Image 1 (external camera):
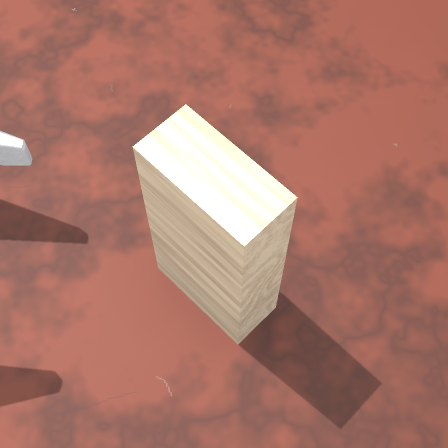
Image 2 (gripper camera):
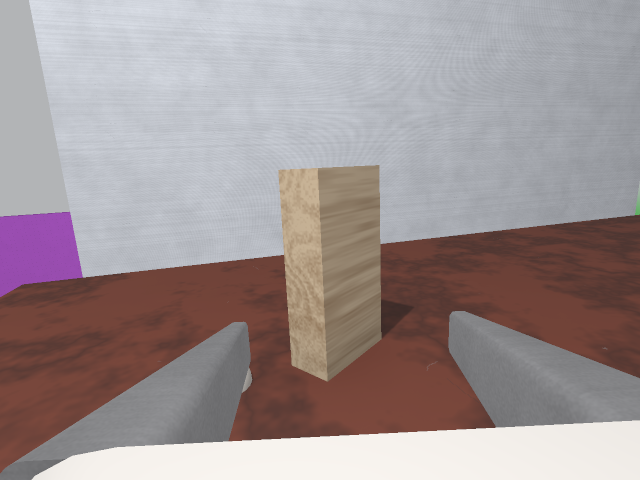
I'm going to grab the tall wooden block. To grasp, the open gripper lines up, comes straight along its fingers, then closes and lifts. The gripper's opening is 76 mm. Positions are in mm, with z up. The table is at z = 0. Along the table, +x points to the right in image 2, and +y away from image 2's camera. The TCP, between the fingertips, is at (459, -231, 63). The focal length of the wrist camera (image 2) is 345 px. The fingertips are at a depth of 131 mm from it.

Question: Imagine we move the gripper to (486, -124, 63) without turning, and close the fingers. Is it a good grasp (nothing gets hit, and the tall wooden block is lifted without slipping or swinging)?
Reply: No.

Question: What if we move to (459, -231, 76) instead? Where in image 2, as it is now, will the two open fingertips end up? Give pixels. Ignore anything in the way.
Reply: (246, 310) and (449, 300)

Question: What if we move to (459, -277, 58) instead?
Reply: (213, 453) and (516, 437)
